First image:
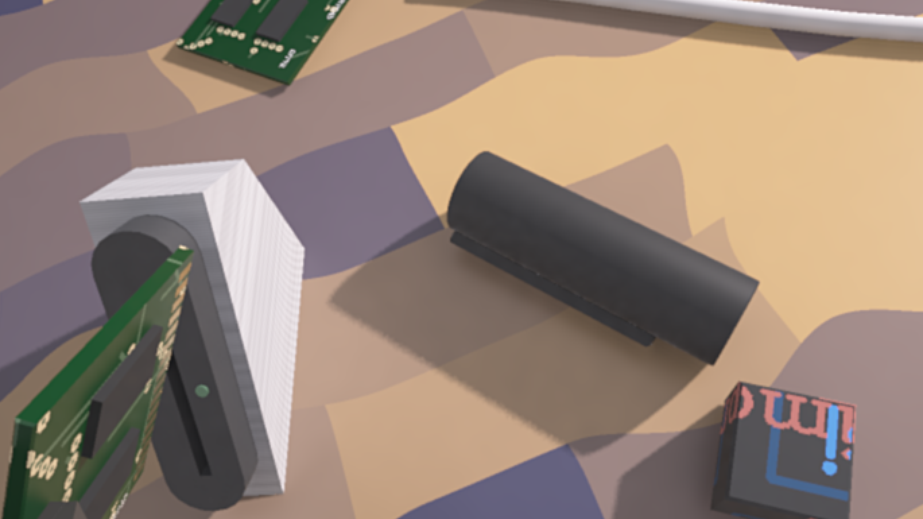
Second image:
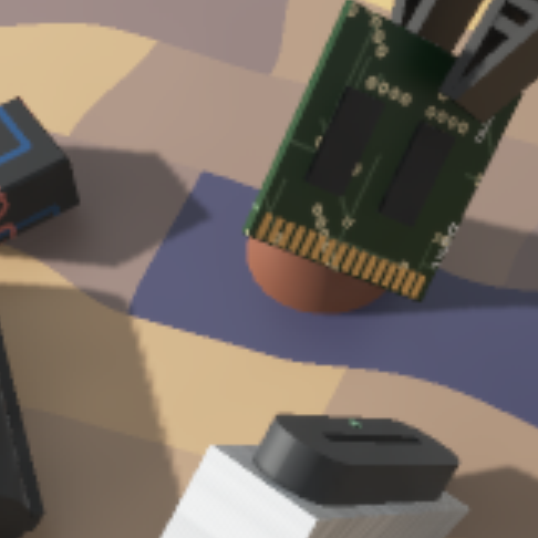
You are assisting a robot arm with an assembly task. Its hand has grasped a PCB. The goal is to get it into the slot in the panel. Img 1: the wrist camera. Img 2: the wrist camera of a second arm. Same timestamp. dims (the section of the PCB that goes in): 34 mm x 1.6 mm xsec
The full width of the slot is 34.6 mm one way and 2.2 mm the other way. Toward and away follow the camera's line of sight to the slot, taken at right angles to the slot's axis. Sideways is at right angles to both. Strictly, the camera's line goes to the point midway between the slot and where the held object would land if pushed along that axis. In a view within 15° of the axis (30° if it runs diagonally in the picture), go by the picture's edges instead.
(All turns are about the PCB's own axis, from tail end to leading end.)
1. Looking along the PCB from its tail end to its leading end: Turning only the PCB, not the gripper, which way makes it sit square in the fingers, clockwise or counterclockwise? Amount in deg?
26.2 degrees counterclockwise
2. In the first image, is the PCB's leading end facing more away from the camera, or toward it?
away
